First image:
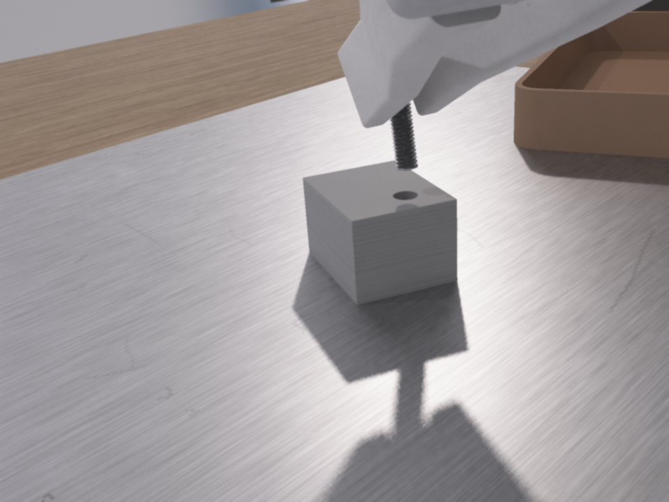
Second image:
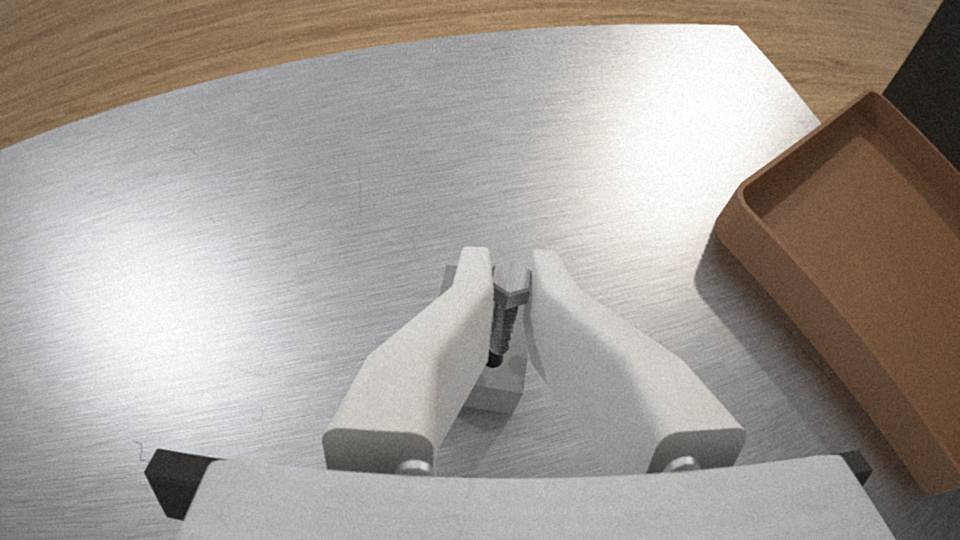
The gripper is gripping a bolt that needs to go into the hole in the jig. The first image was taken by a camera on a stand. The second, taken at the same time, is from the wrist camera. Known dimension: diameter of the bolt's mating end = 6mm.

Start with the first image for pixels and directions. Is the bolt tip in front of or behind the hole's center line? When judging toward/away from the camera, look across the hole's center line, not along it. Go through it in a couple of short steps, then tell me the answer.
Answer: The first image: lower end at (406, 168), hole at (405, 195)
The second image: lower end at (499, 345), hole at (492, 357)
Let g be the gap along the axis, d the offset away from the first image's camera, and s the offset to the right in the first image
s ≈ 0.6 mm
In the first image it looks 6.9 mm out along the axis: 0.94 g + 0.35 d = 6.9
In the second image it looks 3.5 mm out along the axis: 0.37 g + 0.87 d - 0.33 s = 3.5
Solving: g = 6.8 mm, d = 1.3 mm
=> behind

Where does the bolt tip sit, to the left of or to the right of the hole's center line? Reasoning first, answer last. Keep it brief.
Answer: Lower end at (406, 168), hole at (405, 195)
Gap along the axis ≈ 6.8 mm
Pushed straight in, it lands at (407, 193)
Its miss has a component of 2.4 px to the right
Scale that way ≈ 3.91 px/mm
Offset = 2.4 / 3.91 = 0.6 mm
=> right

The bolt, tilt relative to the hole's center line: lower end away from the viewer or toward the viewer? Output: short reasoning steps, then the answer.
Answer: Lower end at (406, 168)
10 mm back along its center line: (402, 129)
If it were straight, that would be at (405, 130)
The difference has a component of 1.3 px away from the viewer
At about 1.12 px/mm, that's 1.3 / 1.12 = 1.2 mm
Its top leans asin(1.2 / 10) = 7° that way, so its lower end points toward the viewer
=> toward

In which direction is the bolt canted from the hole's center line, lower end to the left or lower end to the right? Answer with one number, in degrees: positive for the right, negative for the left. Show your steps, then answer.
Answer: Lower end at (406, 168)
10 mm back along its center line: (402, 129)
If it were straight, that would be at (405, 130)
The difference has a component of 3.3 px to the left
At about 4.02 px/mm, that's 3.3 / 4.02 = 0.8 mm
Its top leans asin(0.8 / 10) = 5° that way, so its lower end points to the right
=> 5
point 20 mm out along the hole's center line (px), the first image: (402, 119)
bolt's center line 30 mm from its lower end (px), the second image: (511, 277)
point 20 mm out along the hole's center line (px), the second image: (499, 328)
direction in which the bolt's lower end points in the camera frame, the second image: [-0.06, 0.63, 0.78]
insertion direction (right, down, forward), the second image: [-0.07, 0.51, 0.86]
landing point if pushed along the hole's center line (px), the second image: (496, 354)
